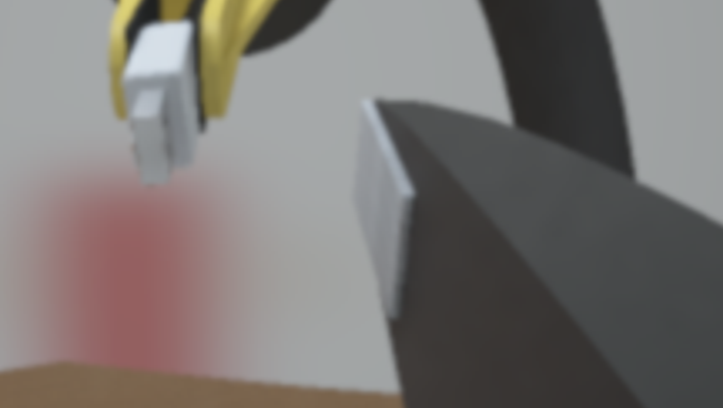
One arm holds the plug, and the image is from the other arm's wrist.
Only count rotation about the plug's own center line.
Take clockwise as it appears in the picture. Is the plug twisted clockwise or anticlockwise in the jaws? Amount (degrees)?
4.2 deg anticlockwise
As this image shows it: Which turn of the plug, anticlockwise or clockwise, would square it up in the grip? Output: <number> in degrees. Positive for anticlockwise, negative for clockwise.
-4.2
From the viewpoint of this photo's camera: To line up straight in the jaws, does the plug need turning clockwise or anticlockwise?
Clockwise
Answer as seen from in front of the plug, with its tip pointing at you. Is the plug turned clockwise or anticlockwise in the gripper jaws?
Anticlockwise
